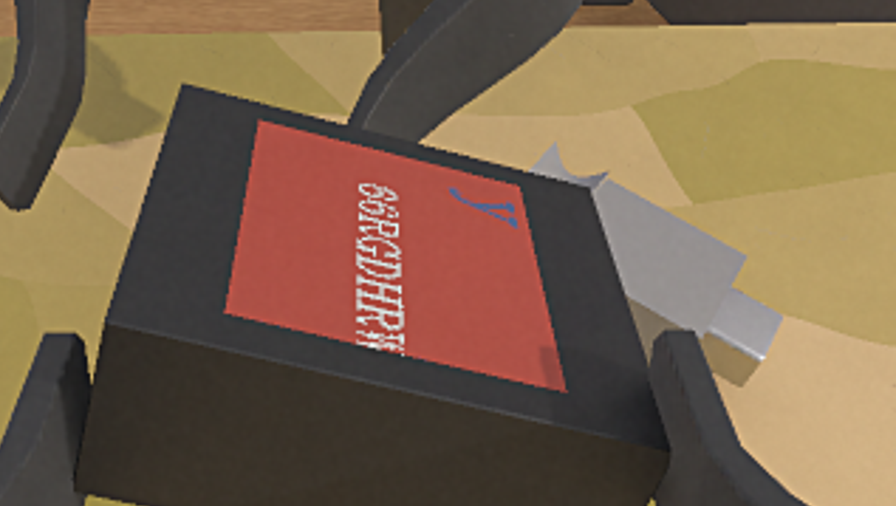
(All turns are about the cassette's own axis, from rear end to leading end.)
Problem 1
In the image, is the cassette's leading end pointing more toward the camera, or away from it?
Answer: Away
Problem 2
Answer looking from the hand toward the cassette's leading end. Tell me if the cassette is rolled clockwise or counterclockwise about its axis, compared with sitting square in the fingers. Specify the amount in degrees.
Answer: 16° clockwise
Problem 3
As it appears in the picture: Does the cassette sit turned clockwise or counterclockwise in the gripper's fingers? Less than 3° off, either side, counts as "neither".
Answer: Clockwise
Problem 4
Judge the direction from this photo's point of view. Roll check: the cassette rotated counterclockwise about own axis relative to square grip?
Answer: No
